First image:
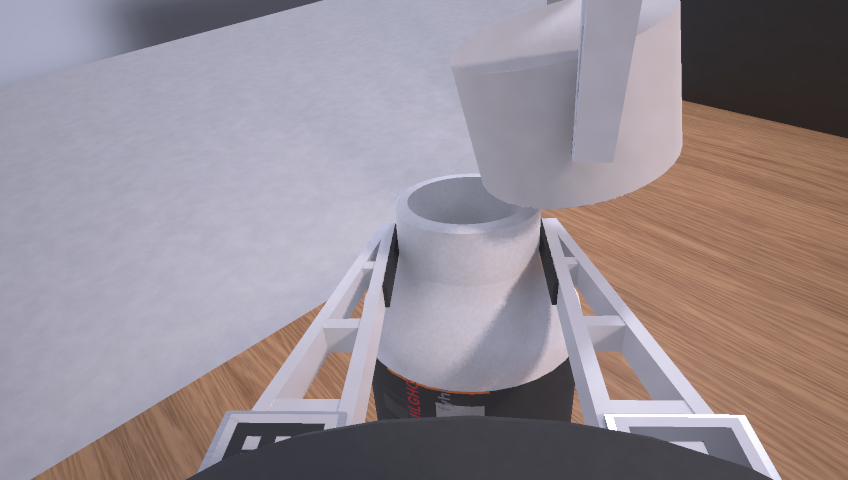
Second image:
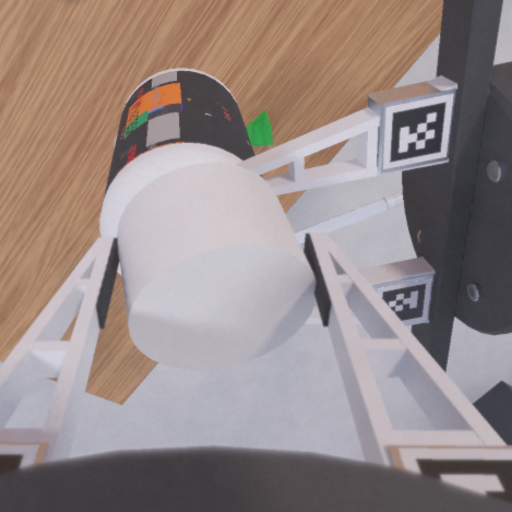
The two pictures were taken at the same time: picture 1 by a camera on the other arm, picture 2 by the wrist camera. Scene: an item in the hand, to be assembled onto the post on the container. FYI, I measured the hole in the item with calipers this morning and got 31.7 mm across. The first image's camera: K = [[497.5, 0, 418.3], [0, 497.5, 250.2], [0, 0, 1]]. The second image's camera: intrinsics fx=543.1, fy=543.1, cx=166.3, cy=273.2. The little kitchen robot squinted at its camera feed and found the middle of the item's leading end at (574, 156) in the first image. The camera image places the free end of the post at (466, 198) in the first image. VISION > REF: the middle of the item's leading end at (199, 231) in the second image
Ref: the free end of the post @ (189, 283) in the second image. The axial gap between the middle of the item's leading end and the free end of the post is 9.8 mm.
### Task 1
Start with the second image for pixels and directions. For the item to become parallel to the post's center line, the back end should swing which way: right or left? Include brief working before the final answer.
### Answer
Leading end at (199, 231)
20 mm back along its center line: (219, 301)
If it were straight, that would be at (204, 286)
The difference has a component of 14.8 px right
At about 5.38 px/mm, that's 14.8 / 5.38 = 2.8 mm
Its back end leans asin(2.8 / 20) = 8° that way, so its leading end points left
Final answer: Left

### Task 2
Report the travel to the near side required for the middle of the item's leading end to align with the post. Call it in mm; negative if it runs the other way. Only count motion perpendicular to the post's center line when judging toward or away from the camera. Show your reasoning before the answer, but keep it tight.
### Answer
The second image: leading end at (199, 231), post at (189, 283)
The first image: leading end at (574, 156), post at (466, 198)
Let g be the gap along the axis, d the offset away from the second image's camera, and s the offset to the right in the second image
s ≈ 3.1 mm
In the second image it looks -11.0 mm out along the axis: 0.59 g + 0.81 d - 0.02 s = -11.0
In the first image it looks 7.1 mm out along the axis: 0.92 g + 0.04 d - 0.39 s = 7.1
Solving: g = 9.9 mm, d = -20.7 mm
Final answer: -20.7

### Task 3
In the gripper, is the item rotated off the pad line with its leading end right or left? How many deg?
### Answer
Left, 11 degrees

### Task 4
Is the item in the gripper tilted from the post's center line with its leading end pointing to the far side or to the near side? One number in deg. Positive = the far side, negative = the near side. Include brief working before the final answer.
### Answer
Leading end at (199, 231)
20 mm back along its center line: (219, 301)
If it were straight, that would be at (204, 286)
The difference has a component of 18.4 px to the far side
At about 4.28 px/mm, that's 18.4 / 4.28 = 4.3 mm
Its back end leans asin(4.3 / 20) = 12° that way, so its leading end points to the near side
Final answer: -12
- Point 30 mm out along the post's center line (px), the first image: (462, 43)
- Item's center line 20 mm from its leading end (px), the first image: (558, 48)
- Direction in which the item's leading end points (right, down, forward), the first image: [0.30, 0.78, 0.54]
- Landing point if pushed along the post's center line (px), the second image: (197, 209)
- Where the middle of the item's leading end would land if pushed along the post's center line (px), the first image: (570, 204)

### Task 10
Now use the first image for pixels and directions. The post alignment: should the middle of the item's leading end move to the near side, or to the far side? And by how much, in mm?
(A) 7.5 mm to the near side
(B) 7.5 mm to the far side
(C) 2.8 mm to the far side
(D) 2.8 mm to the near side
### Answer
C

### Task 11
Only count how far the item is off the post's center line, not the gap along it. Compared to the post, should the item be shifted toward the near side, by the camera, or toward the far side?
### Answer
Toward the far side, 2.8 mm.
